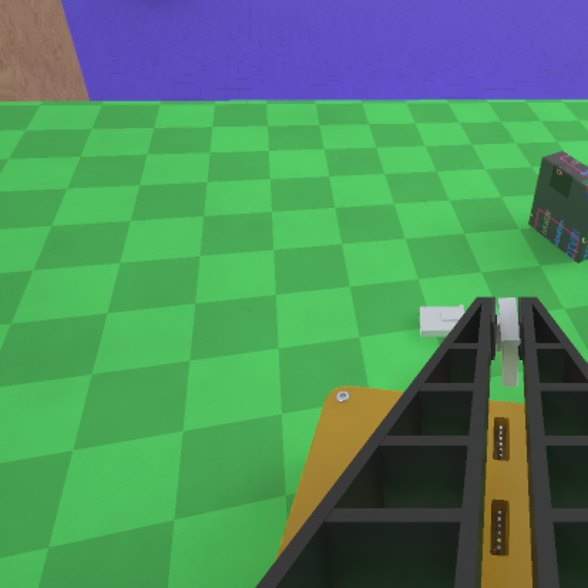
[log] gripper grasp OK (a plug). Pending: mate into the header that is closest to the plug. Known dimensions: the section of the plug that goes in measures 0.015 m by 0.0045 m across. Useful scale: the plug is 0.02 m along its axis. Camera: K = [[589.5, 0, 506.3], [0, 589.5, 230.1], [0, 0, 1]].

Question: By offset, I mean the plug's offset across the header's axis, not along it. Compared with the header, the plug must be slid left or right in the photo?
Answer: Right
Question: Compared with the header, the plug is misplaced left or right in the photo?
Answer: Left
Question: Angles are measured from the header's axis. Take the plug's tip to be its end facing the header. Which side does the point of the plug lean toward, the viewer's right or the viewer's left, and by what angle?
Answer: The viewer's right, 8°
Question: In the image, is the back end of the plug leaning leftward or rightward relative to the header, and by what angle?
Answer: Leftward, 8°
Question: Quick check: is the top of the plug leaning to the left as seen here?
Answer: Yes.
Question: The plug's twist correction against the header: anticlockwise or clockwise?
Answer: The twist correction is clockwise.
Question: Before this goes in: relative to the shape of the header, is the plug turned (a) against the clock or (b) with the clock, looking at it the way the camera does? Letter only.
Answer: a
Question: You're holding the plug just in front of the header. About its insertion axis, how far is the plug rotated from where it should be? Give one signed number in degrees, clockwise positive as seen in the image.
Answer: -4°
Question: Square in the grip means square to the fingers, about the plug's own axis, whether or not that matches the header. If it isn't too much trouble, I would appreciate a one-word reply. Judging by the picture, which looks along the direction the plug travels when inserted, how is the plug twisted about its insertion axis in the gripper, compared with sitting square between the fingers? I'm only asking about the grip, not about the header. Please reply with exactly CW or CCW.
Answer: CCW
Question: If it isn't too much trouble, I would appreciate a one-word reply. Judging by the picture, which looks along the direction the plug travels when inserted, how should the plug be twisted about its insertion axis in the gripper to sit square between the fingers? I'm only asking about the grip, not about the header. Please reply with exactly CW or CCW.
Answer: CW
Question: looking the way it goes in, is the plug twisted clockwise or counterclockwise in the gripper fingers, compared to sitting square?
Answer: counterclockwise
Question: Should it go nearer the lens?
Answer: Yes
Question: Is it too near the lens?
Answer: No
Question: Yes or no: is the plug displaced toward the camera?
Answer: No
